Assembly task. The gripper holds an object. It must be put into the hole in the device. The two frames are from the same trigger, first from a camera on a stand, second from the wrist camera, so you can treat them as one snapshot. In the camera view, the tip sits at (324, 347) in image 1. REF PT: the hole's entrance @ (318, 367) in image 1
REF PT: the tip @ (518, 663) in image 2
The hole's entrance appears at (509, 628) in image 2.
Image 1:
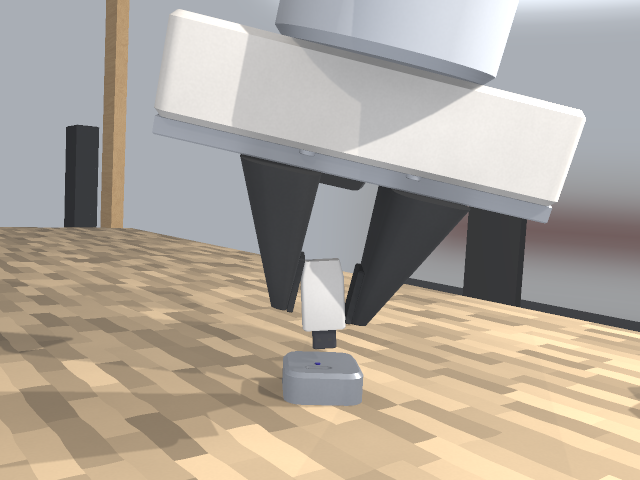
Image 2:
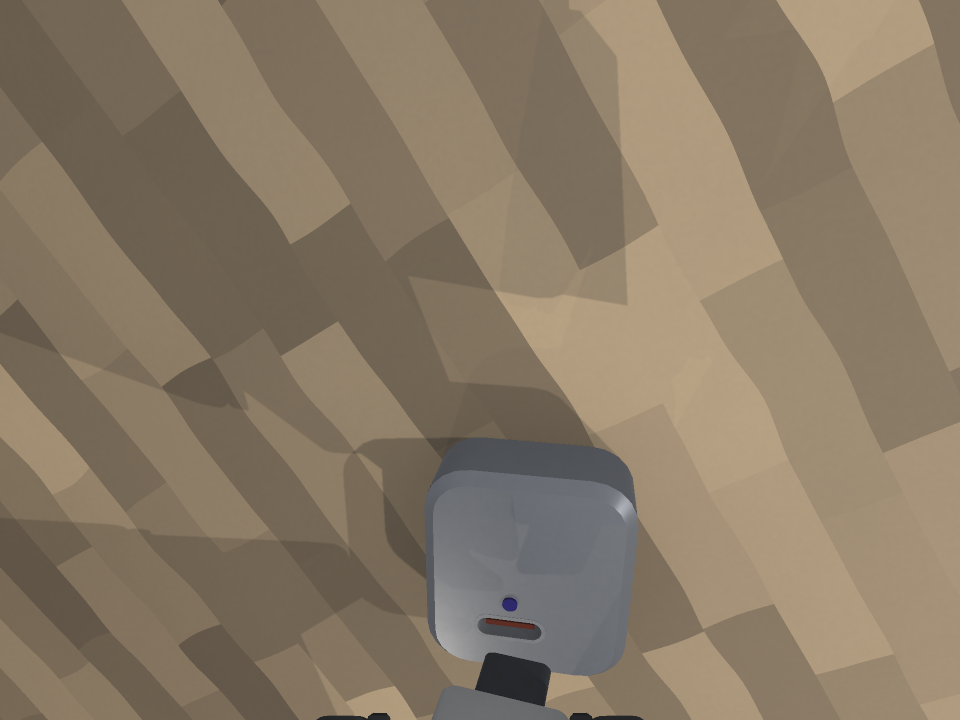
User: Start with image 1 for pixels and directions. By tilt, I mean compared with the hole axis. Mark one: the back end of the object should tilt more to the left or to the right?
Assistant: right
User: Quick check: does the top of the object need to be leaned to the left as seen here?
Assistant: No.
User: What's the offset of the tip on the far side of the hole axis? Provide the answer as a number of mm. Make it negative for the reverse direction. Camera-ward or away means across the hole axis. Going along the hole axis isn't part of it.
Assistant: 1
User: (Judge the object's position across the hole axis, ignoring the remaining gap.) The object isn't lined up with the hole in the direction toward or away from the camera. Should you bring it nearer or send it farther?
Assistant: Nearer
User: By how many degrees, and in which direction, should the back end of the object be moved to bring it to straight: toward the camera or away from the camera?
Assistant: 4°, away from the camera
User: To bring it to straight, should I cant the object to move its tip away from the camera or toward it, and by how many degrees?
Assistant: Tip toward the camera, 4°
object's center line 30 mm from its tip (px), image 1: (321, 262)
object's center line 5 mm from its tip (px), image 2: (509, 698)
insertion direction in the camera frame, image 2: [0.17, -0.34, 0.93]
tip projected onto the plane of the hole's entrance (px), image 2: (523, 623)
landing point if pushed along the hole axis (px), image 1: (323, 366)
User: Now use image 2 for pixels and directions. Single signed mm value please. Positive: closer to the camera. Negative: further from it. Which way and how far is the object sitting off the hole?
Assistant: 1
